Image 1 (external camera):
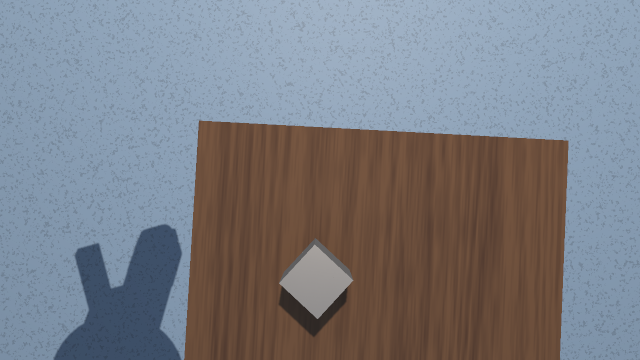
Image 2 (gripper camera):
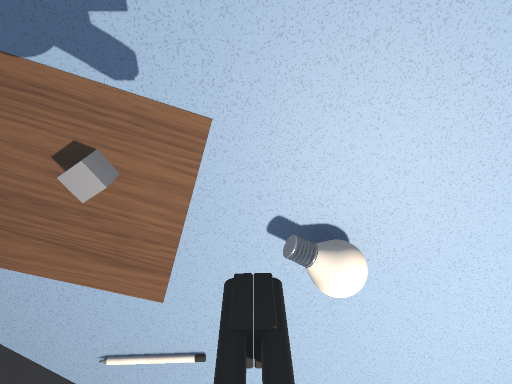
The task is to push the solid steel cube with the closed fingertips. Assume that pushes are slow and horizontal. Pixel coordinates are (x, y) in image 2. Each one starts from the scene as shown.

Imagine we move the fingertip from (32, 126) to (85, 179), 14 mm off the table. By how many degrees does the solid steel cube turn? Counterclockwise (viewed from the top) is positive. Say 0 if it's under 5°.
37

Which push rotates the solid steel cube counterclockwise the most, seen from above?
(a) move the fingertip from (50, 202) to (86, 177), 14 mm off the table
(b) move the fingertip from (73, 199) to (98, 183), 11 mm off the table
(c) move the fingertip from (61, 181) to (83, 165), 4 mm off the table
(b)

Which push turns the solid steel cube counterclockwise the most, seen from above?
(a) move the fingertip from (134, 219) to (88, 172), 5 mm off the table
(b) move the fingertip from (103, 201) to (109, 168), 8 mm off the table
(b)

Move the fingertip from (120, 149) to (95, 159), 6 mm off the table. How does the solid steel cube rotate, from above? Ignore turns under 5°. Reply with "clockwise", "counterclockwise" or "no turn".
counterclockwise

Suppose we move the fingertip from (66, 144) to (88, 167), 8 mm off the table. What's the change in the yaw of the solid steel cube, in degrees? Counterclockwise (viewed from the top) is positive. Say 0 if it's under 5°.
0

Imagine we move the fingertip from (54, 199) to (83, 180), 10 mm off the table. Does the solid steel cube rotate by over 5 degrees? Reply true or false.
false

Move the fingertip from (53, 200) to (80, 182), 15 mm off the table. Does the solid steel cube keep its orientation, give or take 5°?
Yes
